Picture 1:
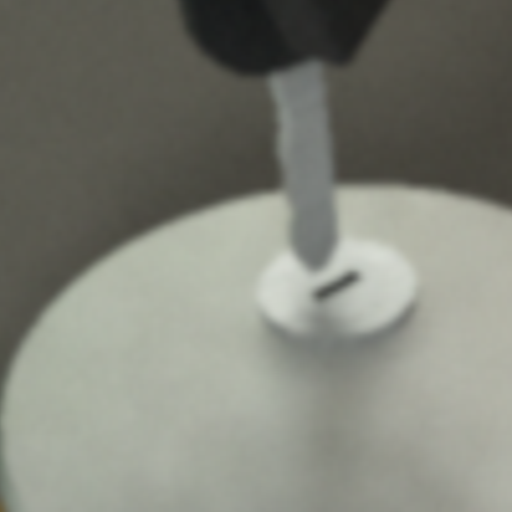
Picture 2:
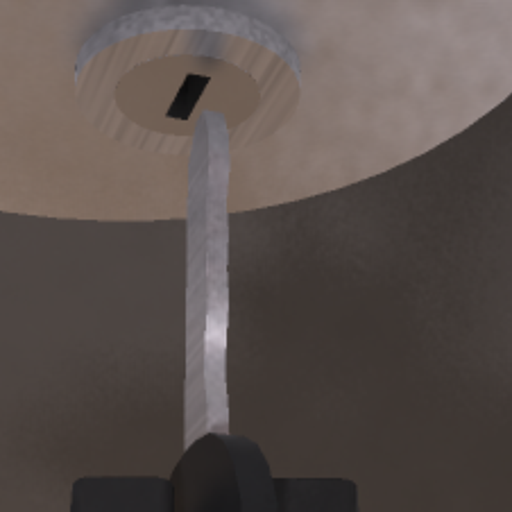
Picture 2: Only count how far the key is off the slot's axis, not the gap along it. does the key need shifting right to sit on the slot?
no

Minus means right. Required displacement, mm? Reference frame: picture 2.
2 mm

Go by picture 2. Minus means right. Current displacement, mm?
-2 mm

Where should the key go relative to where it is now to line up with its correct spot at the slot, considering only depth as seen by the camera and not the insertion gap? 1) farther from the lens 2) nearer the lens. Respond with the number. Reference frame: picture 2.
1
